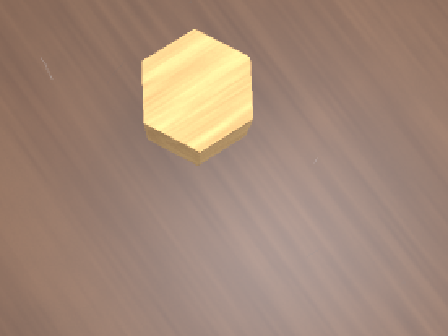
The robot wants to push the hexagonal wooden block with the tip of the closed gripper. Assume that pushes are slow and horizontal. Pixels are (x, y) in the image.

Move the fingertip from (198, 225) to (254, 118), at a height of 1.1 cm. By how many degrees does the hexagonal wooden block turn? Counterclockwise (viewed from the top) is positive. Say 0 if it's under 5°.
23
